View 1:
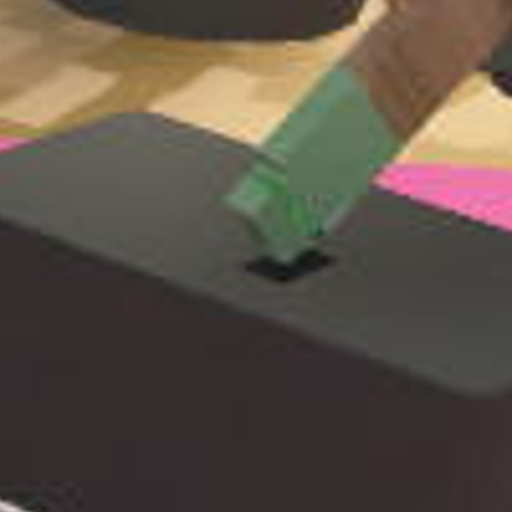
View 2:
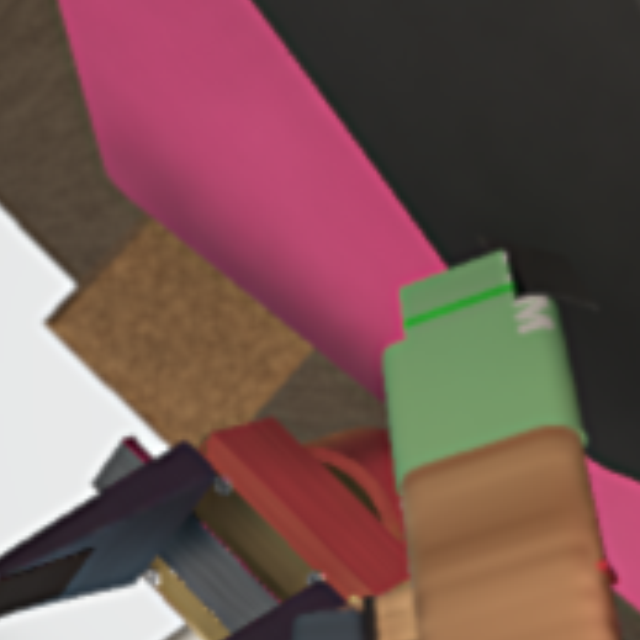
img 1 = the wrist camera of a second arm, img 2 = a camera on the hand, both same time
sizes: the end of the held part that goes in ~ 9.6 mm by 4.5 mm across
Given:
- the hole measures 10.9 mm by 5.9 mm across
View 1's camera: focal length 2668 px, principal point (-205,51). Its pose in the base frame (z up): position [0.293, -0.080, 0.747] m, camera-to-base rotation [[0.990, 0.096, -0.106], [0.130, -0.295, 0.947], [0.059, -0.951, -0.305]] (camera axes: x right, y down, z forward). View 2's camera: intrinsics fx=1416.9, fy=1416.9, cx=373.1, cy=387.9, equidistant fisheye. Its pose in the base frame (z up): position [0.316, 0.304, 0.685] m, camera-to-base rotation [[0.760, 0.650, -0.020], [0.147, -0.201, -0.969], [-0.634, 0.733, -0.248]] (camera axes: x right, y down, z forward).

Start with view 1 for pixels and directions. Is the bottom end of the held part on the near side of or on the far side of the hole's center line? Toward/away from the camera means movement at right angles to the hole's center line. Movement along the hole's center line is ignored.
near side
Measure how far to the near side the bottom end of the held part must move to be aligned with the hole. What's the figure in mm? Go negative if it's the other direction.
-3.2
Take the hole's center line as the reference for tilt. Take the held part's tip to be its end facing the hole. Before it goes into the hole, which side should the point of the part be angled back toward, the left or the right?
It should be angled back toward the right.
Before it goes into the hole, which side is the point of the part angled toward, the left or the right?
It's angled toward the left.
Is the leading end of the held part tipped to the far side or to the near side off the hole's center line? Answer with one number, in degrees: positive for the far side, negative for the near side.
-36
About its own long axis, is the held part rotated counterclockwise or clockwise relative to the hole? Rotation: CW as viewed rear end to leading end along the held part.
clockwise
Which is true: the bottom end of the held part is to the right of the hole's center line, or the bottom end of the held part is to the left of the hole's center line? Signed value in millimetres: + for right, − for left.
-3.9
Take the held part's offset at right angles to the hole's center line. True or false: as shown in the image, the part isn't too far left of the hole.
False
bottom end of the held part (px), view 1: (255,233)
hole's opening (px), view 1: (288,262)
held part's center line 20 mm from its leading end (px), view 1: (375,99)
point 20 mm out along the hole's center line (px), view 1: (310,88)
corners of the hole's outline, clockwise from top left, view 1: (237,266), (294,243), (339,259), (283,283)
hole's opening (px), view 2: (536,271)
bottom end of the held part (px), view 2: (461,283)
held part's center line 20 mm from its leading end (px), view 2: (493,481)
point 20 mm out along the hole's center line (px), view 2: (384,451)
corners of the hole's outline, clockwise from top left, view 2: (478,237), (564,257), (596,307), (511,284)
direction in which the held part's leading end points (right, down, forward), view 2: [-0.08, -0.79, 0.61]
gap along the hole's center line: 4.1 mm
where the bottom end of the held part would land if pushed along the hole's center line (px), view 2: (490,249)
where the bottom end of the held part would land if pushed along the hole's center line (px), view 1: (251,268)
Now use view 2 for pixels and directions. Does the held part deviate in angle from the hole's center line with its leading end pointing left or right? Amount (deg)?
left, 36°
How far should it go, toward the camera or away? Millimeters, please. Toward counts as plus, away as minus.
+2.8 mm
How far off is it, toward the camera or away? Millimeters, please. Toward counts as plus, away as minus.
-2.8 mm
